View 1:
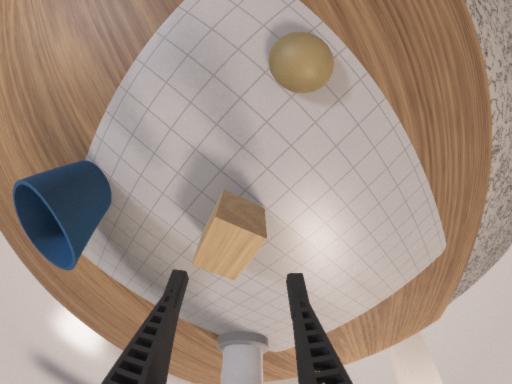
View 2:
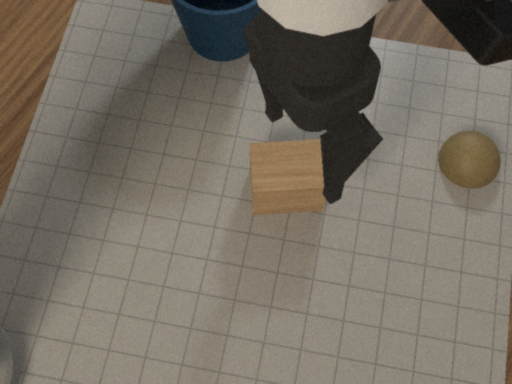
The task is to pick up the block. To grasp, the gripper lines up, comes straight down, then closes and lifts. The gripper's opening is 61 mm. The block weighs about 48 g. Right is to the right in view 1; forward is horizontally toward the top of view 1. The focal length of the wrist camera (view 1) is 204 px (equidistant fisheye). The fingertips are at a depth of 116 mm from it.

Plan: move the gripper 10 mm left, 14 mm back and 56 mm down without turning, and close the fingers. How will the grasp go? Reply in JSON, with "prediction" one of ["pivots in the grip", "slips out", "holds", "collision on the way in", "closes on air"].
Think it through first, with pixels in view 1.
Open fingertips: (196, 236) and (265, 238)
Their height above the table: 11 mm
Way in: clear.
The fingers overlap it by 30 mm from their tips.
Width at the pads: 45 mm
Once gripped, the pads press on it about 15° from head-on.
Weight: about 48 g
Center of mass: (229, 236), 11 mm horizontally from the middle of where it's gripped
The pads can hold that.
Answer: {"prediction": "holds"}
